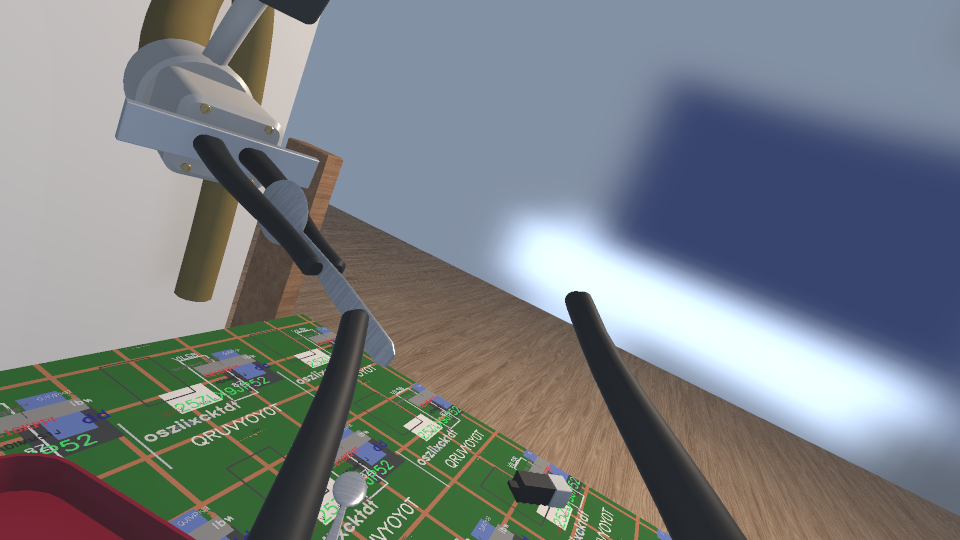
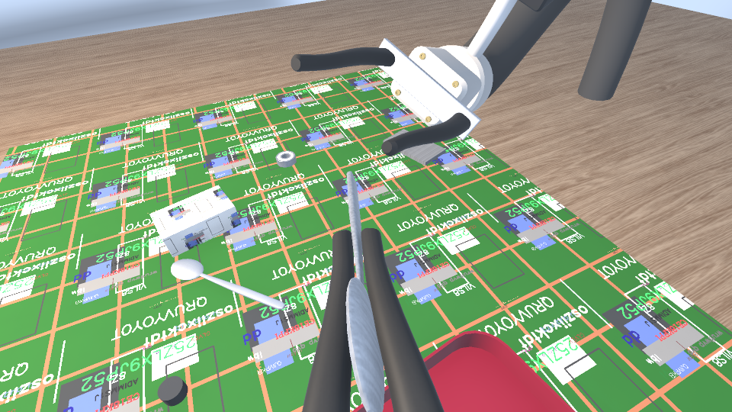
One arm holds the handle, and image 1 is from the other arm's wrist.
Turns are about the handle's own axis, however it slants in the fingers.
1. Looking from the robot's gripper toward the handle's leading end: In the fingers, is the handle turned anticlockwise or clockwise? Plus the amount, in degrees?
anticlockwise, 15 degrees
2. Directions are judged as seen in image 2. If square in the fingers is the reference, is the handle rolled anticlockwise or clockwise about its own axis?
anticlockwise
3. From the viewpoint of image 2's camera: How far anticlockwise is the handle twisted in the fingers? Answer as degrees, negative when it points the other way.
15
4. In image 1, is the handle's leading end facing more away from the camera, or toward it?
toward
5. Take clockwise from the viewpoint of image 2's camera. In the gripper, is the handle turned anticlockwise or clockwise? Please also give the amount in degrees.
anticlockwise, 15 degrees
